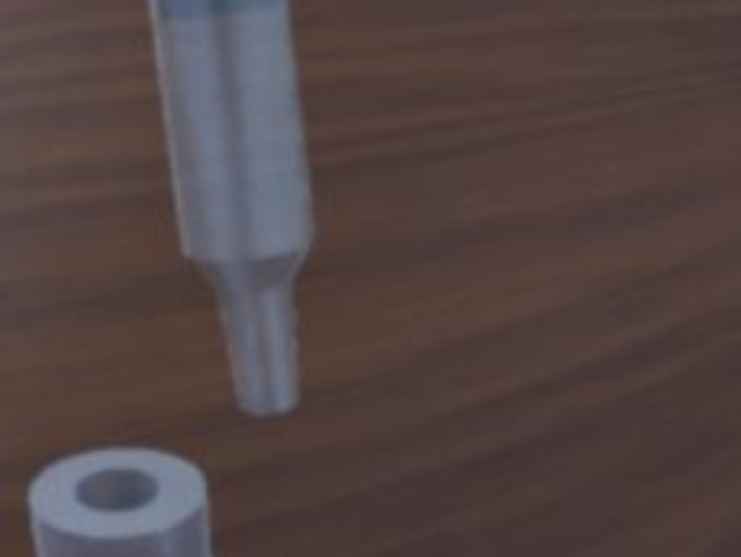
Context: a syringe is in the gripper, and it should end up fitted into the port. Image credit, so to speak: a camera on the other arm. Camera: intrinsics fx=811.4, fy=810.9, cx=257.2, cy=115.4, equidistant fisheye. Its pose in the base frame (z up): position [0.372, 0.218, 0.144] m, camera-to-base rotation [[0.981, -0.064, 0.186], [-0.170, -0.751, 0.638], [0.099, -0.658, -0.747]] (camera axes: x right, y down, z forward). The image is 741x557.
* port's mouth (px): [117, 489]
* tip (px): [269, 401]
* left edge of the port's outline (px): [73, 489]
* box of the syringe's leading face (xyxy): [240, 389, 298, 414]
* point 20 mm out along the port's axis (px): [95, 217]
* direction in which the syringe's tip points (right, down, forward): [0.12, 0.99, 0.08]
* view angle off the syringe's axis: 65°
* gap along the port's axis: 3 mm
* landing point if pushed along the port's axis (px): [270, 433]
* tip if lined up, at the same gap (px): [113, 454]

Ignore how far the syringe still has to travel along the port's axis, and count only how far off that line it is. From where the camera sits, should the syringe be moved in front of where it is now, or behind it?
in front

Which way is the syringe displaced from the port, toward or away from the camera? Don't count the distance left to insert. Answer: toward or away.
away

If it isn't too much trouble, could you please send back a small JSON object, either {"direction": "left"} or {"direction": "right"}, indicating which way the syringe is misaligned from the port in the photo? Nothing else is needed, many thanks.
{"direction": "right"}

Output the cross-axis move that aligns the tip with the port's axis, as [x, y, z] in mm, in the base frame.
[-12.5, -4.6, 4.9]

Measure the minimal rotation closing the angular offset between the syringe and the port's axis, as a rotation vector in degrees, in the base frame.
[1, 4, -4]

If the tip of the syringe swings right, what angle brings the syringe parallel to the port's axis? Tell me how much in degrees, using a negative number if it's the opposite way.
-6

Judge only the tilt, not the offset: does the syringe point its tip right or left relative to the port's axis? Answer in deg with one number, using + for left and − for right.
-6
